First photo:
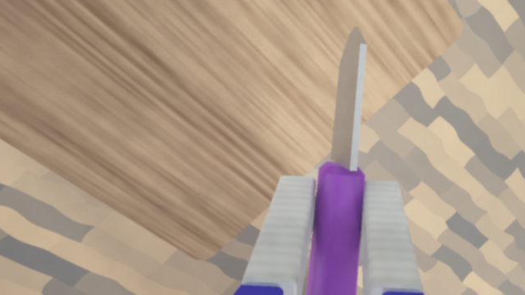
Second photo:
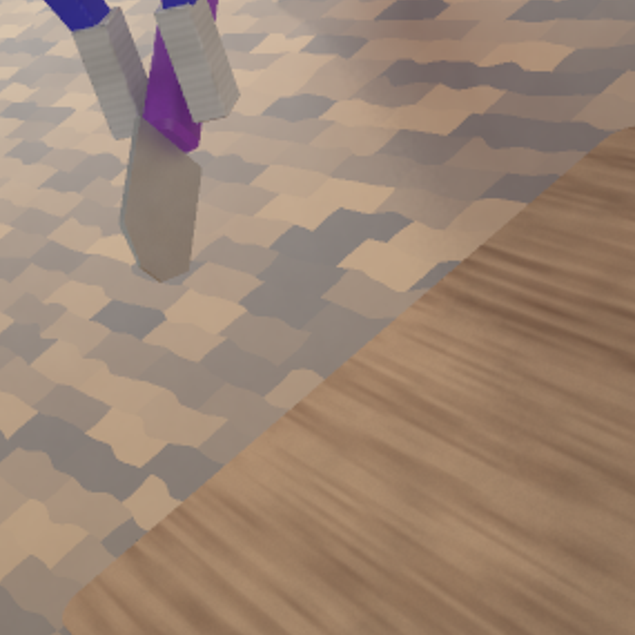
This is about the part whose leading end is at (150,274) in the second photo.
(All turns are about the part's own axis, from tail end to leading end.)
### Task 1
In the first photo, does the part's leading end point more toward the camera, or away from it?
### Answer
away
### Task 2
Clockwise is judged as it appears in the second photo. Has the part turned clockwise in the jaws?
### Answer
no
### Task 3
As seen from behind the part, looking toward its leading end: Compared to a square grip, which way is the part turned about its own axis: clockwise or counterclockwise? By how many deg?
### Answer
clockwise, 13°
